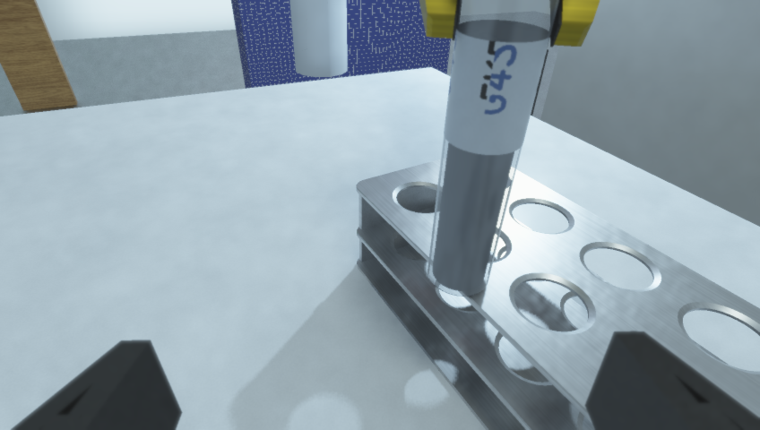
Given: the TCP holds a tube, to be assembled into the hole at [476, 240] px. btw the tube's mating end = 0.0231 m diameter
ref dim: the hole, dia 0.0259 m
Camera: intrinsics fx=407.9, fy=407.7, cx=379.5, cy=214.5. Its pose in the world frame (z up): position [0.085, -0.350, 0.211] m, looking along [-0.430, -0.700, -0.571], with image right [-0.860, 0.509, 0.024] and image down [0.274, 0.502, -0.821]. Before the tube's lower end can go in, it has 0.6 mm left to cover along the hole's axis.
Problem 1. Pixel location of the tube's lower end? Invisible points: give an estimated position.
(457, 275)
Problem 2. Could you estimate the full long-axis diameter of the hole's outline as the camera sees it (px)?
62 px
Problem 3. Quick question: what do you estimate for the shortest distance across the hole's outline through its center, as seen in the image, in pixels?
36 px
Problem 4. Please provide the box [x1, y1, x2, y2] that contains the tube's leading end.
[430, 256, 485, 295]
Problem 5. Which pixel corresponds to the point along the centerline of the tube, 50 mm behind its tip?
(478, 161)
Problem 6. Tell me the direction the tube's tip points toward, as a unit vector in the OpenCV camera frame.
[-0.01, 0.79, 0.61]
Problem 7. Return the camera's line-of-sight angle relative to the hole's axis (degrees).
53°
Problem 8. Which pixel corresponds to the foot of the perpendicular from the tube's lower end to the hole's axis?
(476, 239)
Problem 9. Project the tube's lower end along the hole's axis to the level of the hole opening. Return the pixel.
(457, 276)
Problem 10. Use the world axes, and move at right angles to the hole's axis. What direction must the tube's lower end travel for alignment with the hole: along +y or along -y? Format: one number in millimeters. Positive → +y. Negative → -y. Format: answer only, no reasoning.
-13
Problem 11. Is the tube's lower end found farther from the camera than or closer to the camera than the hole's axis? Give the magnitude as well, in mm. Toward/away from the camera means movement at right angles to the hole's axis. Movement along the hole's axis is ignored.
Closer, 25 mm
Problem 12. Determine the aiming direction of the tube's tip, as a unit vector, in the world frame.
[-0.03, -0.03, -1.00]
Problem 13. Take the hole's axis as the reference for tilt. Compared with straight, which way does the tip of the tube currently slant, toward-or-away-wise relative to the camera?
Away from the camera
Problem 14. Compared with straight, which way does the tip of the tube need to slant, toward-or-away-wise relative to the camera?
Toward the camera
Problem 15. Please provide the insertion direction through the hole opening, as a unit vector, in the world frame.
[0.00, 0.00, -1.00]
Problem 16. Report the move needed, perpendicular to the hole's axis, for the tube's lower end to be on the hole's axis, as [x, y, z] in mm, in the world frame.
[-21.6, -13.4, 0.0]
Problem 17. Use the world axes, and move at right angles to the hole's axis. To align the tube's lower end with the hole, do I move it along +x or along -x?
-x
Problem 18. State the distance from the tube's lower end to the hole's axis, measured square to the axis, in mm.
25 mm
